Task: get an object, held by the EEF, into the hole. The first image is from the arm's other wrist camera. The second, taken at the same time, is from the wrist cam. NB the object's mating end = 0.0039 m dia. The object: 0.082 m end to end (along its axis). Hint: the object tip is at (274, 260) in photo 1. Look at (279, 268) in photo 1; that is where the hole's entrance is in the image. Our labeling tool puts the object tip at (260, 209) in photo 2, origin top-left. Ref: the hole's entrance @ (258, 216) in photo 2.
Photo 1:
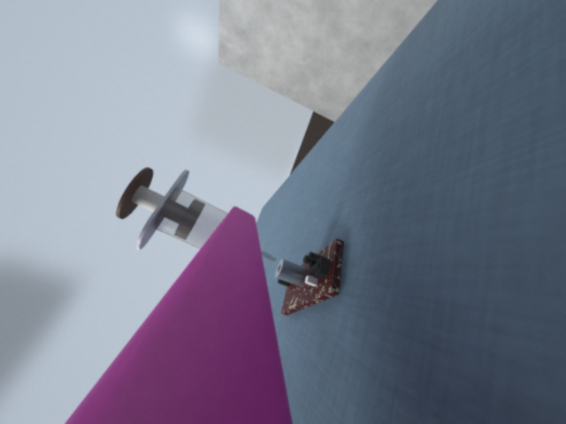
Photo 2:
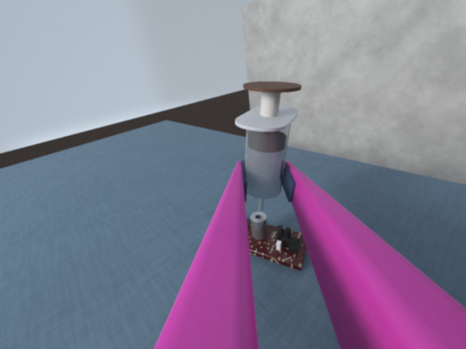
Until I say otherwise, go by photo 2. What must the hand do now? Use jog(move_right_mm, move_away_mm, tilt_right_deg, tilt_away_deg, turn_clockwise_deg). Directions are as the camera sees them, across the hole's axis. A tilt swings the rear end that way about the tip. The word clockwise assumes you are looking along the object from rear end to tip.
jog(-2.1, -2.7, -7, 1, 0)
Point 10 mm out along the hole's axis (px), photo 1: (263, 262)
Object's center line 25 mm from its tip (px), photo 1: (236, 241)
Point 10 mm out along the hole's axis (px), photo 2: (257, 205)
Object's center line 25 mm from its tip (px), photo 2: (263, 180)
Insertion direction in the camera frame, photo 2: [0.13, 0.87, 0.48]
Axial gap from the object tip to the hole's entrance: 3.8 mm
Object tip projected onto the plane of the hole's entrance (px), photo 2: (260, 214)
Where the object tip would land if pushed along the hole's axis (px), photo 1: (280, 262)

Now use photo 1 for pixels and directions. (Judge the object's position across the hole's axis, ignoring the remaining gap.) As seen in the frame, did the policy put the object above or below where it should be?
Above
